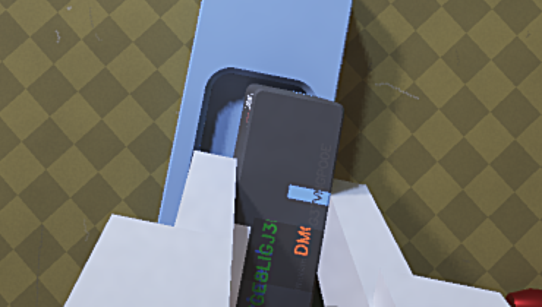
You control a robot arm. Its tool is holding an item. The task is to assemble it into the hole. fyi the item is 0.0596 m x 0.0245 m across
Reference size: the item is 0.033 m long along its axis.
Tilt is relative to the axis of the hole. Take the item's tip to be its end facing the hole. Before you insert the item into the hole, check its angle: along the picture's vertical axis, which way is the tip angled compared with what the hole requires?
Down
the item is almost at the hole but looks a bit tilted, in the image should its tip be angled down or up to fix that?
its tip should be angled up.
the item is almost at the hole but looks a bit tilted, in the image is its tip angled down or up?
its tip is angled down.
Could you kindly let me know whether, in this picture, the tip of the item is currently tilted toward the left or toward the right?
The tip is tilted toward the left.
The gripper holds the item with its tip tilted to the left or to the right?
The tip is tilted to the left.
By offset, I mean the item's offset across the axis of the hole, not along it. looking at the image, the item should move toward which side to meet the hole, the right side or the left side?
the left side
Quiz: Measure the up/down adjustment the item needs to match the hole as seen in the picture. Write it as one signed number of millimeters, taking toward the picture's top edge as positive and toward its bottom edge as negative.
-1.0 mm
